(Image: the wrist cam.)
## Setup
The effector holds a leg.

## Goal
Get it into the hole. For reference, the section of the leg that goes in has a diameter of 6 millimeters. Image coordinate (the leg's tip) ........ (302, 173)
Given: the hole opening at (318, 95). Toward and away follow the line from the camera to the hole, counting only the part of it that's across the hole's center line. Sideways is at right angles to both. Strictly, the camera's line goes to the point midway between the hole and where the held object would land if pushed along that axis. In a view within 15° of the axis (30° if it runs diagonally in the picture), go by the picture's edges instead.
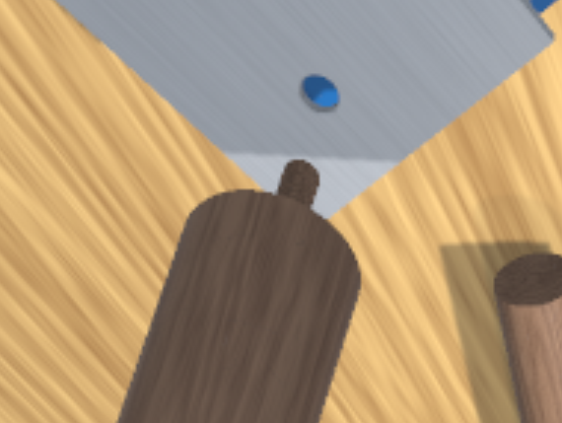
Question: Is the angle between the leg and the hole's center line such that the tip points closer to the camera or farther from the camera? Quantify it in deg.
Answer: Closer, 4°
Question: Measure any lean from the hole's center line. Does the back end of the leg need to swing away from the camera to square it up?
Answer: No
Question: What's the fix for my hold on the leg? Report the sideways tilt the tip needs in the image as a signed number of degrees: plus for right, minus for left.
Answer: 2°
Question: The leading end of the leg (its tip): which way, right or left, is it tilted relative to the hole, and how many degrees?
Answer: Left, 2°
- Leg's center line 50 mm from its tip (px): (228, 401)
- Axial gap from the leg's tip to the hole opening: 23 mm
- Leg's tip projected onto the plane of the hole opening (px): (332, 97)
